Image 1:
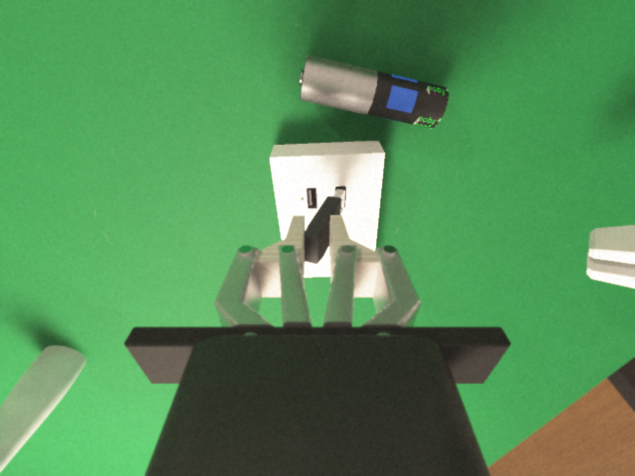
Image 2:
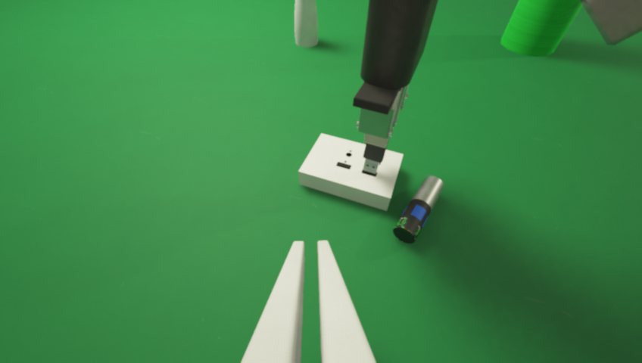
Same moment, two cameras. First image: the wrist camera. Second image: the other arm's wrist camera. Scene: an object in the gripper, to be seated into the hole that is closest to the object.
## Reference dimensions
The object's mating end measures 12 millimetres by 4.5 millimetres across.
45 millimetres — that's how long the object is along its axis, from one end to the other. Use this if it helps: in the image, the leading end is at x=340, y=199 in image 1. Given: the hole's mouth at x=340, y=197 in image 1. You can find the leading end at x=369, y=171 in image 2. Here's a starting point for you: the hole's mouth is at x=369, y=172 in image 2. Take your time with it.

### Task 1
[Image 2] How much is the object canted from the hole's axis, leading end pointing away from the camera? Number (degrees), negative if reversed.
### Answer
-19.6
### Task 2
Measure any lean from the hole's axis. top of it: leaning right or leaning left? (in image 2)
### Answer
right
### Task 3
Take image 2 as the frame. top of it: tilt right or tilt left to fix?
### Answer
left
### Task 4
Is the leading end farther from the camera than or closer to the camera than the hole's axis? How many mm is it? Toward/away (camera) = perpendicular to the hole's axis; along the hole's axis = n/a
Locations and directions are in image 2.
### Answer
0 mm
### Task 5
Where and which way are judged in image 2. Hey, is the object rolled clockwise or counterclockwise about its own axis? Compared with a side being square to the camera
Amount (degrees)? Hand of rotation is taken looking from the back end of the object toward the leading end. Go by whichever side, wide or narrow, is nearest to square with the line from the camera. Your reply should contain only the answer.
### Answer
Clockwise, 7.2°
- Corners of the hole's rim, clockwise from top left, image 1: x=336, y=187, x=345, y=187, x=344, y=207, x=336, y=207
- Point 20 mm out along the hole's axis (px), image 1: x=343, y=217
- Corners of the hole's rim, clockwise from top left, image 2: x=363, y=169, x=376, y=172, x=375, y=176, x=361, y=172
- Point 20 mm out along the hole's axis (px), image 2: x=372, y=156
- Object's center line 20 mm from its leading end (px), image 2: x=375, y=150
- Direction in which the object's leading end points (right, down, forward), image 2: [-0.14, 0.85, 0.51]
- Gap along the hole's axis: 2 mm
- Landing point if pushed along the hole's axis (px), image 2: x=369, y=172
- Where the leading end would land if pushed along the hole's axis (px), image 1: x=340, y=197
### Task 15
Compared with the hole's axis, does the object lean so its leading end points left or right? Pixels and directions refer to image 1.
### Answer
Right
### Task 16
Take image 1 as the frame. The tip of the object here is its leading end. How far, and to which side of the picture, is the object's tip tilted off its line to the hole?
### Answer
19.6° to the right
